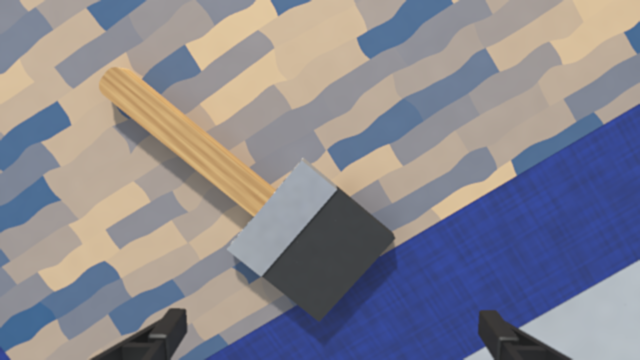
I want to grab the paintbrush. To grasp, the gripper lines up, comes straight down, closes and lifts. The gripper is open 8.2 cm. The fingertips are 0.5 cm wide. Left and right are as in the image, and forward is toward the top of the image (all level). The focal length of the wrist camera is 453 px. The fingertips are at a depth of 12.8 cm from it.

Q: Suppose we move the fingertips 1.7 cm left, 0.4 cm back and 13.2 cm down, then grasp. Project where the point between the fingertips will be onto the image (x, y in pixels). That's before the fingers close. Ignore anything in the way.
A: [302, 215]

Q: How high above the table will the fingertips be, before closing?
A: 1.5 cm

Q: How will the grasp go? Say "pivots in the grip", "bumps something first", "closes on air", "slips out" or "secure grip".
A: closes on air

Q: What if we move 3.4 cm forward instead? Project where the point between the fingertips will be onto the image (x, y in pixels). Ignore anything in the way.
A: [333, 204]

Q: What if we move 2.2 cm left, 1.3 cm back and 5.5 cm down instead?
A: [278, 285]

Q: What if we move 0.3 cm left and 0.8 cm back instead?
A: [321, 345]

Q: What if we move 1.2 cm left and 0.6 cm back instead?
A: [290, 341]
